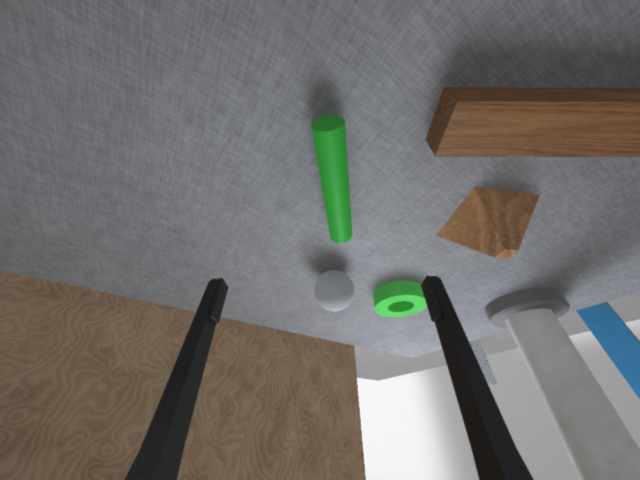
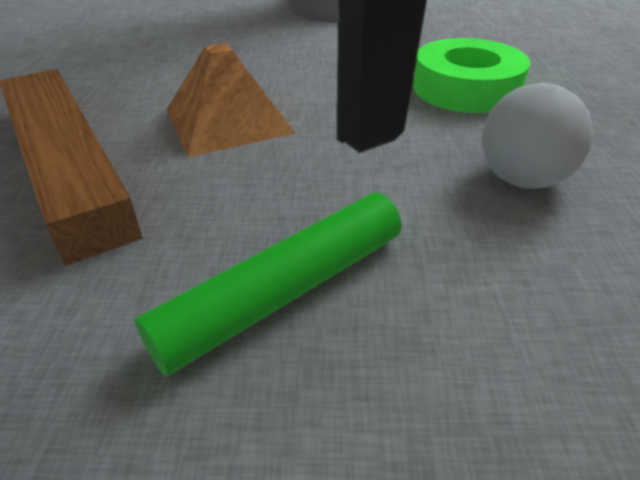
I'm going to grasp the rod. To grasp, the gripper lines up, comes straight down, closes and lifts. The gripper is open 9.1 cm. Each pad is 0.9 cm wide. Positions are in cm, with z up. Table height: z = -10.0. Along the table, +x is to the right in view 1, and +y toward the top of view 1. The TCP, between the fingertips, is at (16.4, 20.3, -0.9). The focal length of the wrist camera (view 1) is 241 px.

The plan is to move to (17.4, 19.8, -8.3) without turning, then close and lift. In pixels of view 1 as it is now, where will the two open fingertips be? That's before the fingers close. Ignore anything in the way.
(270, 190) and (404, 188)

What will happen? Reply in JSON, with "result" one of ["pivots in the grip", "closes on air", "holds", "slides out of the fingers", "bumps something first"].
{"result": "slides out of the fingers"}
